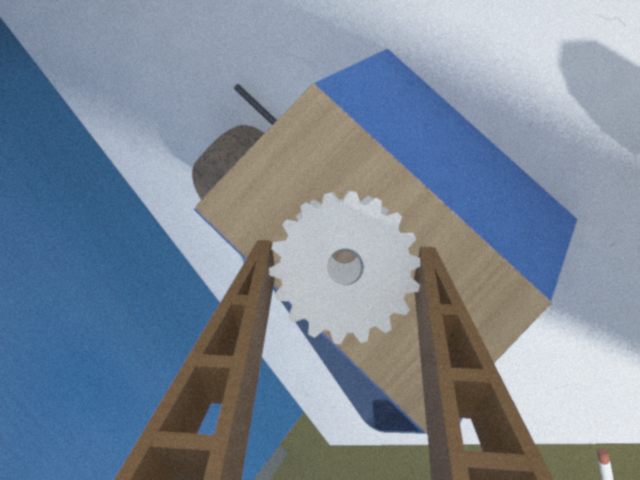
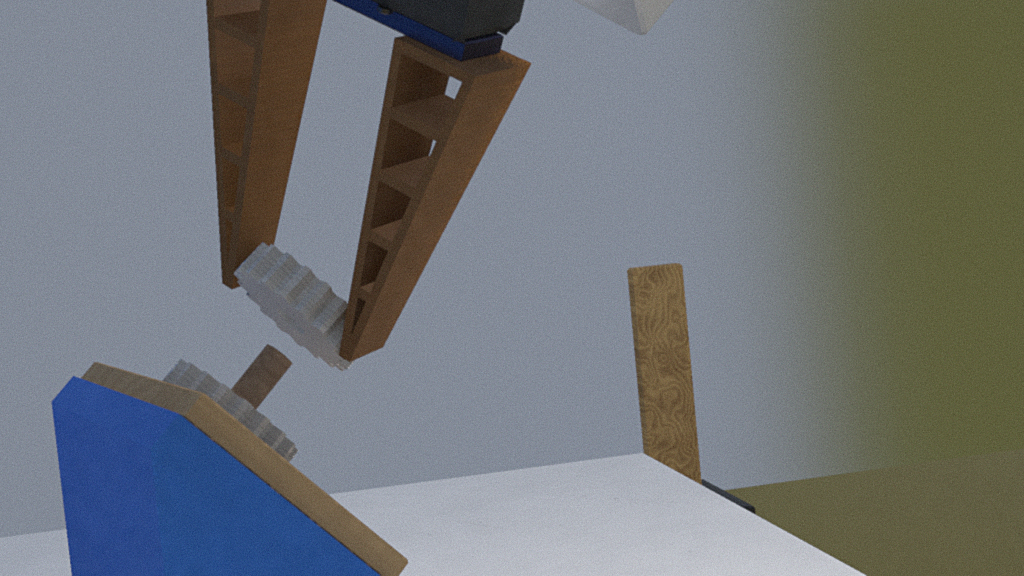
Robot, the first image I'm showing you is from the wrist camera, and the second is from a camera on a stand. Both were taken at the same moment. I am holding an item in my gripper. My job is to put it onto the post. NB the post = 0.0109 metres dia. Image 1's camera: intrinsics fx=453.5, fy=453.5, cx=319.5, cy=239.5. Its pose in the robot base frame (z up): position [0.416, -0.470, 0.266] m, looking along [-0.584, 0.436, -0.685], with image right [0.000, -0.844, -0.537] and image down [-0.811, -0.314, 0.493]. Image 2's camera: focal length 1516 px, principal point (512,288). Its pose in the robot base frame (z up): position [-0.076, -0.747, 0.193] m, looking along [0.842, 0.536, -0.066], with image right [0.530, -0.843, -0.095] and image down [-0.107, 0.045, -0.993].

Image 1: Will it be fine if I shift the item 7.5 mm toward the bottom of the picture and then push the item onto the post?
Not yet. That move goes the wrong way. Swing the item's back end 3° to the left and 2° toward the bottom of the picture, pivoting on its leading end. Move the item 7.5 mm toward the top of the picture. Then guide it straight on.

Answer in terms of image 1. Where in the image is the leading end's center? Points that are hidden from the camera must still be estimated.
(343,267)

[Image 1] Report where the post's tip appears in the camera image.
(344,247)

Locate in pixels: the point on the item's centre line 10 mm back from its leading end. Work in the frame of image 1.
(345,267)

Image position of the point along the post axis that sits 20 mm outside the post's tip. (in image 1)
(344,245)

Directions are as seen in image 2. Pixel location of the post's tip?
(279,354)

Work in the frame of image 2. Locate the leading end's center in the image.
(290,321)

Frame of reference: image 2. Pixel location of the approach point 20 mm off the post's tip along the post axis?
(315,308)

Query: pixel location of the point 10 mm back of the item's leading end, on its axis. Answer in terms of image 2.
(310,299)

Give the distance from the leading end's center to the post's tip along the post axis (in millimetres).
10.1

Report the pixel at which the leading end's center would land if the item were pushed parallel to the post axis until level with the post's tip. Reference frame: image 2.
(271,344)

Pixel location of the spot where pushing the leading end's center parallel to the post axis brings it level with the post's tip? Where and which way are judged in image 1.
(343,267)

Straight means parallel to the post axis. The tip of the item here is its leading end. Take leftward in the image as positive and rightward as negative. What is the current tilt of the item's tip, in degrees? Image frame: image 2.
4°

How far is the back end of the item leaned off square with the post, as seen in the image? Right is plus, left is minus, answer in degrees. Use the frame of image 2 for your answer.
4°

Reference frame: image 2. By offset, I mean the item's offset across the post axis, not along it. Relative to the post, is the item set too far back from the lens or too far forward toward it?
Too far forward toward the lens, 6.3 mm.

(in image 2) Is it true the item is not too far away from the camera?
Yes

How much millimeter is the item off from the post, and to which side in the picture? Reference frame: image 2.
4.0 mm to the left
